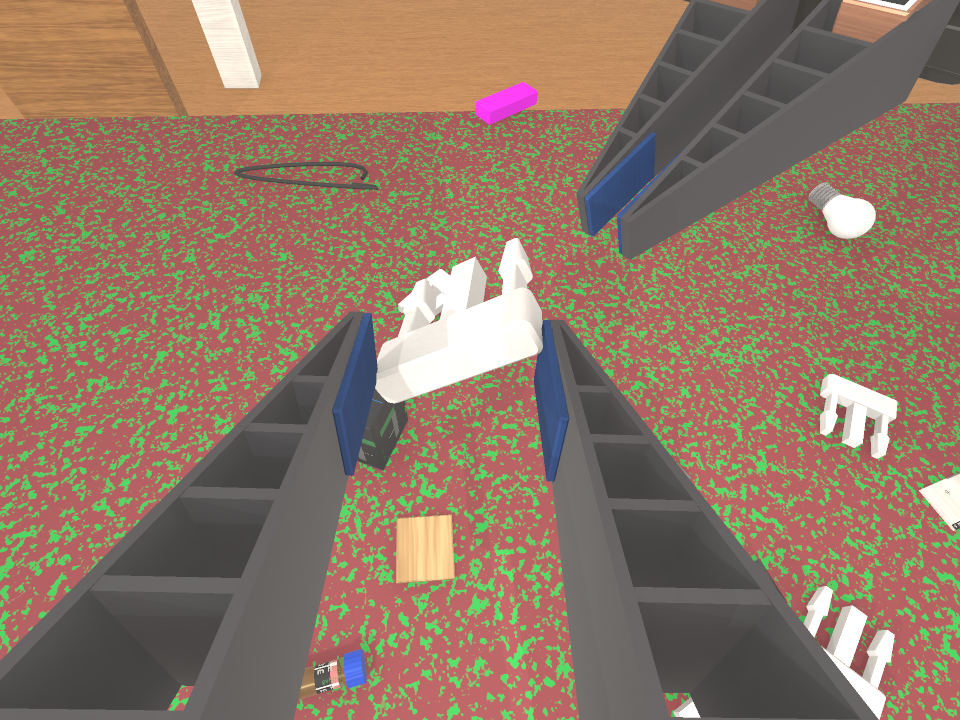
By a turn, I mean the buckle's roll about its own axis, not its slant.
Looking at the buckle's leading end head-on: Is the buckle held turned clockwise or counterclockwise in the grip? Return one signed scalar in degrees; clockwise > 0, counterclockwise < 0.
30.9
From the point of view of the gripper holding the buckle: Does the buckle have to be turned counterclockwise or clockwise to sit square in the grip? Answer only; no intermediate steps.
clockwise
